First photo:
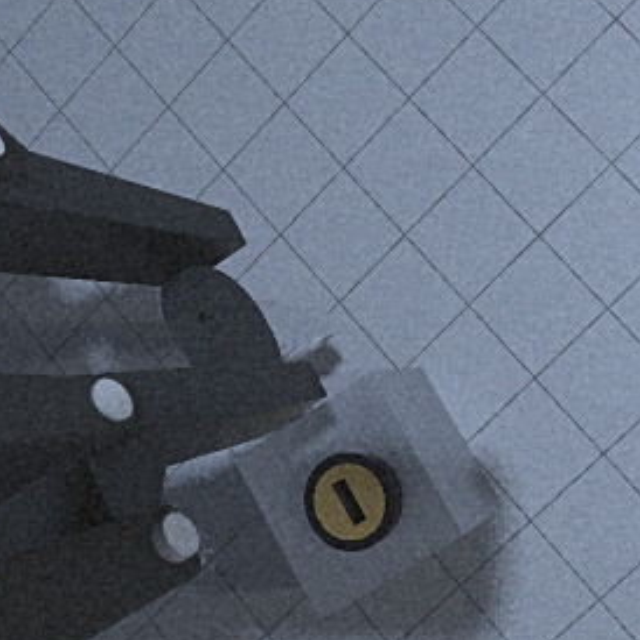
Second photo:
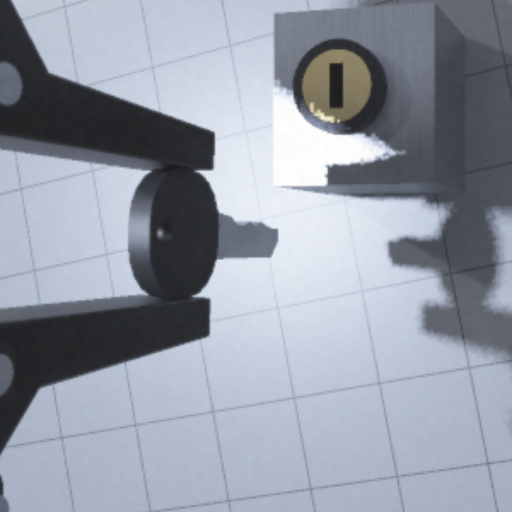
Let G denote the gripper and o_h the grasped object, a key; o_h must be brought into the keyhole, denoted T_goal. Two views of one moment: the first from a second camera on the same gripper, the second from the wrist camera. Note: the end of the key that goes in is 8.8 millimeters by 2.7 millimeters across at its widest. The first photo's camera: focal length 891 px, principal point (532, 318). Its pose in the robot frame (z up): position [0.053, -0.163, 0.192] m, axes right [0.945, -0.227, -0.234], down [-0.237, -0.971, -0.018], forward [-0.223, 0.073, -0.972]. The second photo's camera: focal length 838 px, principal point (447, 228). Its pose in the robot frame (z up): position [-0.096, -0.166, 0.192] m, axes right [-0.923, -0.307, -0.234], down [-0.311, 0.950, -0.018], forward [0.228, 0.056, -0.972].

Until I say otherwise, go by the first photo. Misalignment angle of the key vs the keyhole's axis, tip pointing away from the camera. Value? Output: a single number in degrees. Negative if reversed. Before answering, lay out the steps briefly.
If it were straight, the key would be seen about 26° from end-on
It's seen about 26° from end-on
Its rear end leans 26 - 26 = 0°
Answer: 0

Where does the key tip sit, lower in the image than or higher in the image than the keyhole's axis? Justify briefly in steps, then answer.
Tip at (329, 330), keyhole at (349, 501)
Gap along the axis ≈ 0.2 mm
Pushed straight in, it lands at (329, 330)
Its miss has a component of 171.5 px up in the image
Scale that way ≈ 5.14 px/mm
Offset = 171.5 / 5.14 = 33.4 mm
Answer: higher
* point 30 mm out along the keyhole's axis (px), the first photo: (268, 535)
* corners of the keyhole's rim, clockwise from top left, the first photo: (331, 485), (343, 477), (367, 518), (354, 526)
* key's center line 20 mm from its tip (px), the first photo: (276, 330)
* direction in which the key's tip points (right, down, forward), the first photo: [0.23, 0.02, 0.97]
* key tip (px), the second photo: (272, 235)
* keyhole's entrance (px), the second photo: (336, 85)
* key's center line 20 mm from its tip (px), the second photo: (224, 234)
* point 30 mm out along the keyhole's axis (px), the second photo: (271, 52)
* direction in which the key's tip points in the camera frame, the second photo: [0.23, 0.02, 0.97]
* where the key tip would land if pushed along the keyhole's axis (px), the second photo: (272, 235)
